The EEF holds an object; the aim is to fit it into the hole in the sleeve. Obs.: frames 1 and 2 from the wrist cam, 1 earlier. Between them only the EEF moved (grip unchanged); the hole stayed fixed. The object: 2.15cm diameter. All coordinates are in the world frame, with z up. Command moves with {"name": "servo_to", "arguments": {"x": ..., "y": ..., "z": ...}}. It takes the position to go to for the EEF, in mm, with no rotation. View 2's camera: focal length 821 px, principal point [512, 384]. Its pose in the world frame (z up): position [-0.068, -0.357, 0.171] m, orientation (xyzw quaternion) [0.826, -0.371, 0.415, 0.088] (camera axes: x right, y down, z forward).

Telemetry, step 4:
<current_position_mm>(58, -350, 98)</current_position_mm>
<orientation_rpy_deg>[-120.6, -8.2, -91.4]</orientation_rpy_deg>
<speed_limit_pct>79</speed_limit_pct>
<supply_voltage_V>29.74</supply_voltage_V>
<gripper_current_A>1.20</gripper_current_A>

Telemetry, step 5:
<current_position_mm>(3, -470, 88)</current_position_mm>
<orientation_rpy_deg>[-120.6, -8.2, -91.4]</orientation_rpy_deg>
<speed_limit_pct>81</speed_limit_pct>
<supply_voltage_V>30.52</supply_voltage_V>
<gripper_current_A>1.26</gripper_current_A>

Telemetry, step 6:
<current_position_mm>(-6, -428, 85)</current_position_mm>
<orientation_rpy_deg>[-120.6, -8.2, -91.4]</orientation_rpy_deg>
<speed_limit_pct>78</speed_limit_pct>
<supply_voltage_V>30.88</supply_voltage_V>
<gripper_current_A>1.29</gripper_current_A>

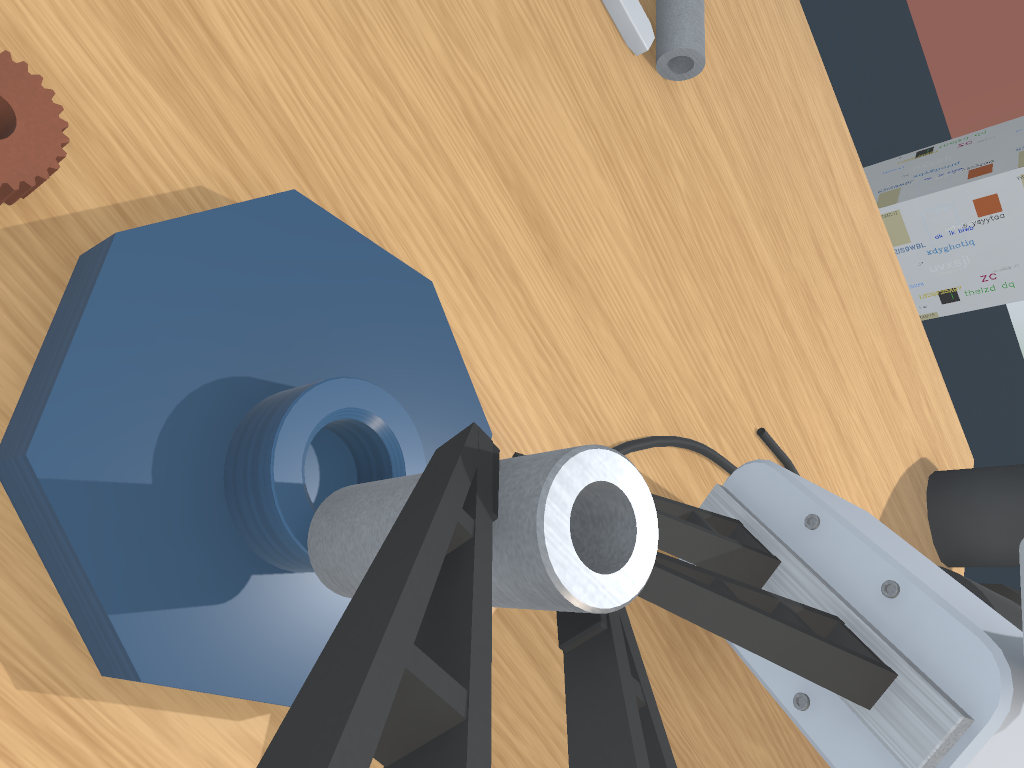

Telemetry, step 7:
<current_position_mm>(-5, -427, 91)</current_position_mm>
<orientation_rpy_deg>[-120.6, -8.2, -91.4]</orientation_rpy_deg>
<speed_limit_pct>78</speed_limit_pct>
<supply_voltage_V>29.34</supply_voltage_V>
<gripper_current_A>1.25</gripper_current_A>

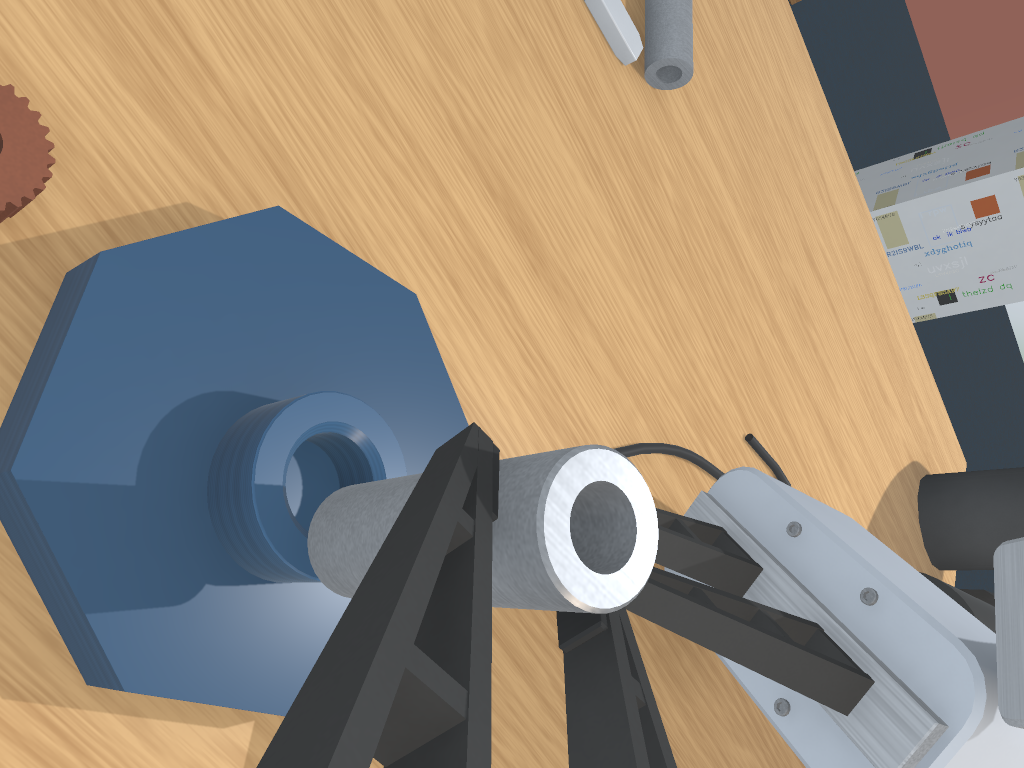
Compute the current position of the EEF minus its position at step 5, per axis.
(-8, 43, 3)

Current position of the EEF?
(-5, -427, 91)

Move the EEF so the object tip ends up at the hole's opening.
{"name": "servo_to", "arguments": {"x": 6, "y": -422, "z": 81}}
